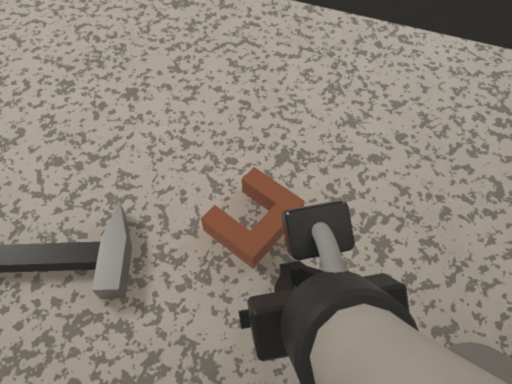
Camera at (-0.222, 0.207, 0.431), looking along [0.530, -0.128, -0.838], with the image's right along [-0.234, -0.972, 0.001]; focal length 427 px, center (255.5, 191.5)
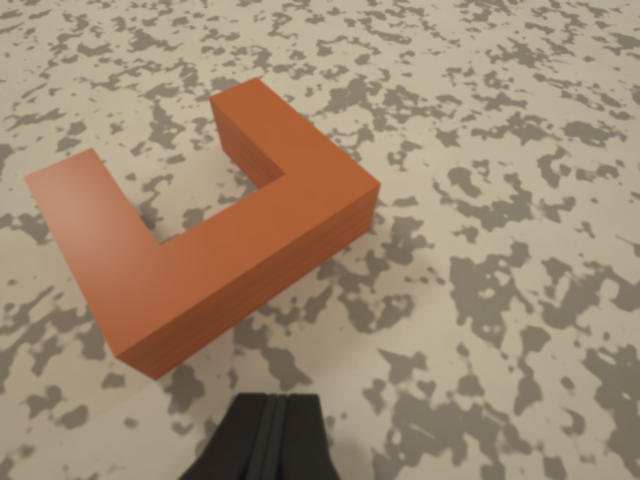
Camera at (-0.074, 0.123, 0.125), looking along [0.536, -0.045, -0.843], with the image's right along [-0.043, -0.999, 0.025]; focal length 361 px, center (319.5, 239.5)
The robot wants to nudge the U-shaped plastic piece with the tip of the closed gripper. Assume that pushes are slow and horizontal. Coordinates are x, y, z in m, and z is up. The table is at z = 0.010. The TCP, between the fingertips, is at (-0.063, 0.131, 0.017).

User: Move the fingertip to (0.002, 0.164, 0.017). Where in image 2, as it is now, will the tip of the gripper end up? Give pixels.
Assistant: (188, 226)

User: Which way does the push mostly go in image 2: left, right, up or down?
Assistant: up

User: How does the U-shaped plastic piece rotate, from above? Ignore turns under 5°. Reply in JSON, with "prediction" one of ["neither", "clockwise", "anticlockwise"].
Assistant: {"prediction": "clockwise"}

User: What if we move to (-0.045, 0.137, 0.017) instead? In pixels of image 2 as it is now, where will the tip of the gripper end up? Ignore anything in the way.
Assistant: (260, 355)

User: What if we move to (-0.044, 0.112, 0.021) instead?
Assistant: (346, 345)

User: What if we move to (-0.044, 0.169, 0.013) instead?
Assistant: (154, 360)
